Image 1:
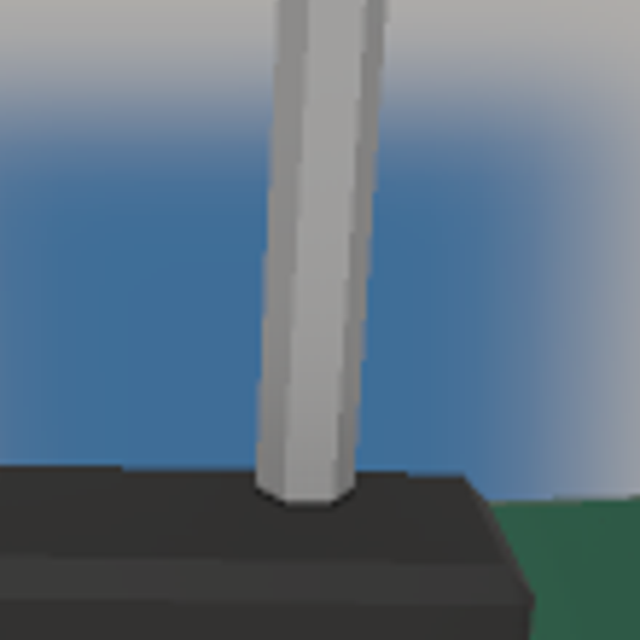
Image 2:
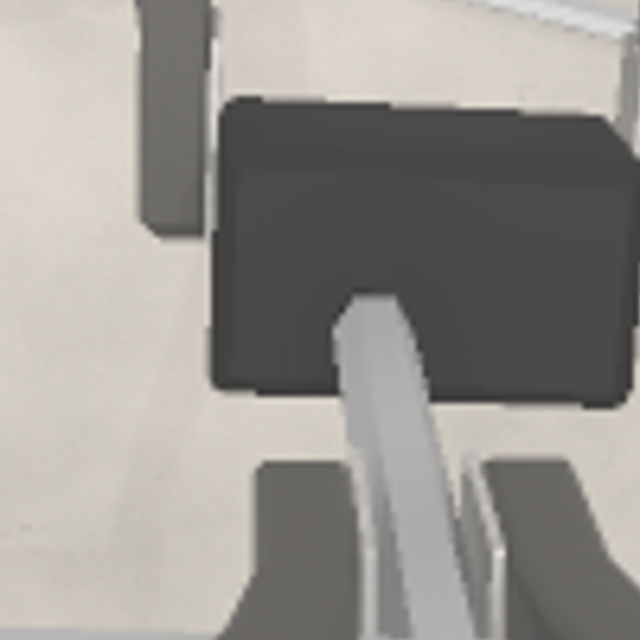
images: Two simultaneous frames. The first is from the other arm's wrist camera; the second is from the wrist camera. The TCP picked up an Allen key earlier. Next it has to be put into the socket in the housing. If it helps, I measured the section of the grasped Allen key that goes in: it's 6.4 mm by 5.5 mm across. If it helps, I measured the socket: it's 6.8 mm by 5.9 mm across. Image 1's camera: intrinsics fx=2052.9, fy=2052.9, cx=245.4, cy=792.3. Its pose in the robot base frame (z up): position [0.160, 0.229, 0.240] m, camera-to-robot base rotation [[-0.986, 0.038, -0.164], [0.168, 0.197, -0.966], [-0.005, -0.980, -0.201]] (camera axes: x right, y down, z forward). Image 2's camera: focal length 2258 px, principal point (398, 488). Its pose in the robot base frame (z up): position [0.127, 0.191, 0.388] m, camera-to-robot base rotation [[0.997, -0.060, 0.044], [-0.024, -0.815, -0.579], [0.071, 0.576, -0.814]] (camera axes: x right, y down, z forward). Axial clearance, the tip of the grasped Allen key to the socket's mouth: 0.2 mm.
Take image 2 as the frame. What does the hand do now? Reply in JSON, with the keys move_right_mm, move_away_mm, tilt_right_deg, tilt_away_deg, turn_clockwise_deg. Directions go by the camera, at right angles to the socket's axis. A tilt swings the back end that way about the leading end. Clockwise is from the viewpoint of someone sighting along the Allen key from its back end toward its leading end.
{"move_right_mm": 0.0, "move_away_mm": 0.0, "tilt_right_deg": 0, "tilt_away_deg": 0, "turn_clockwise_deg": 0}
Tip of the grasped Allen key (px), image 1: (304, 491)
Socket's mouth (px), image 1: (304, 493)
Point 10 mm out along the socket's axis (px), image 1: (313, 341)
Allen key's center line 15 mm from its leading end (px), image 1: (317, 258)
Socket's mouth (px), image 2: (372, 328)
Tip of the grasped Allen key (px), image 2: (372, 329)
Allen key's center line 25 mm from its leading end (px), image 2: (390, 424)
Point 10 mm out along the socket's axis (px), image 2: (378, 363)
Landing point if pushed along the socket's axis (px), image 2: (372, 328)
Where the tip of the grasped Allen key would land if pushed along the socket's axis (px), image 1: (304, 493)
